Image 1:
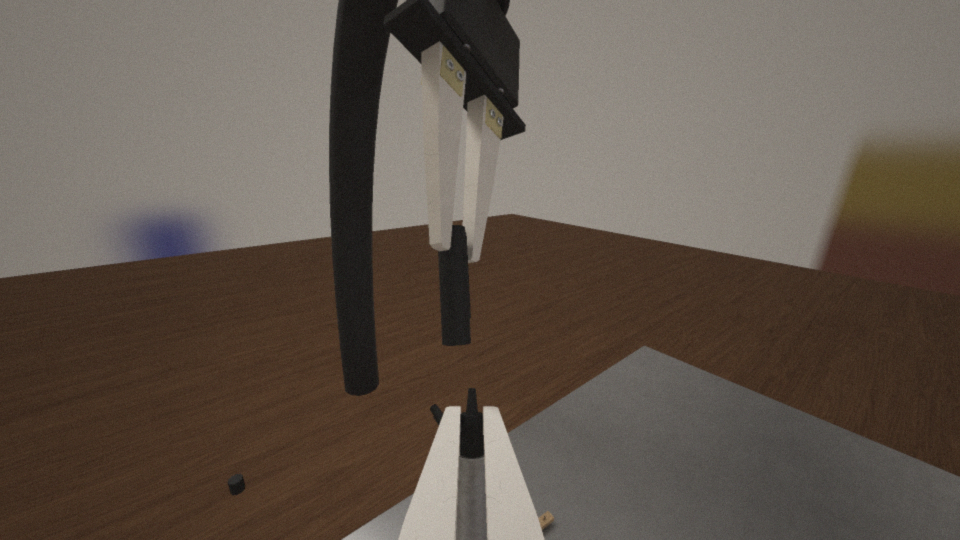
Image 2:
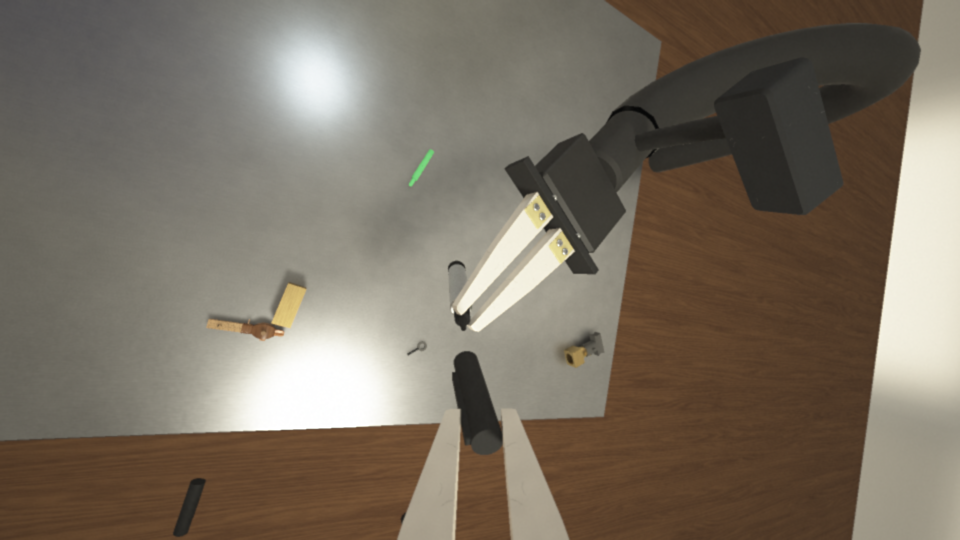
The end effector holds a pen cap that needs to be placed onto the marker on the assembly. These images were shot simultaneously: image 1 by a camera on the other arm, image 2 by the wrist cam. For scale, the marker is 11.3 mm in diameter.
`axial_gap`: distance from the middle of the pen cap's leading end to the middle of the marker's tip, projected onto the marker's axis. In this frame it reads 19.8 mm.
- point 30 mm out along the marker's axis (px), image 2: (467, 358)
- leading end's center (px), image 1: (456, 343)
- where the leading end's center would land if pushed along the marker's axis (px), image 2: (463, 341)
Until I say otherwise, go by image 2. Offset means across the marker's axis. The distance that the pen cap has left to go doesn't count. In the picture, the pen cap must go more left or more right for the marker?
More right
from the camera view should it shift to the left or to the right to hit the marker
to the right
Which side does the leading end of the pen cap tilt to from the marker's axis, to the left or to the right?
left
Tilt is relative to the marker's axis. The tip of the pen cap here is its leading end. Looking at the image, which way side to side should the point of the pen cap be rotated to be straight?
Right
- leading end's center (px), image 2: (465, 361)
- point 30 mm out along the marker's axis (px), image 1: (472, 322)
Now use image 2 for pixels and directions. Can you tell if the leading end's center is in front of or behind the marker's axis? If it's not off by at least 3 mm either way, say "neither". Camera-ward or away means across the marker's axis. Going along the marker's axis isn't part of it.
behind
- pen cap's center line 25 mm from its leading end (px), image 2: (473, 390)
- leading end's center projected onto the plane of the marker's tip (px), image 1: (456, 386)
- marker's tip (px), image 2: (463, 328)
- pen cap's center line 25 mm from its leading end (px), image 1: (454, 292)
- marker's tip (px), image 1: (472, 388)
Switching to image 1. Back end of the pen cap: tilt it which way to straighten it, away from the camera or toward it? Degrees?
Away from the camera, 4°
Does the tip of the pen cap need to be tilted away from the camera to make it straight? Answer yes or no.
no
